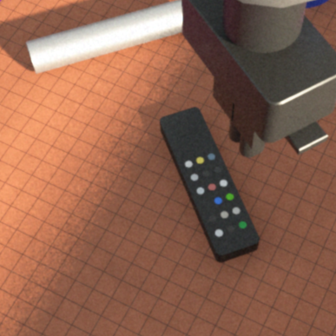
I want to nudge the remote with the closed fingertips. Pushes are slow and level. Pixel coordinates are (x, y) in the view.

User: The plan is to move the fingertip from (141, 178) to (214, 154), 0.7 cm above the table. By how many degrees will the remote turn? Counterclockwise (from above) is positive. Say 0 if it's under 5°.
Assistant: -32
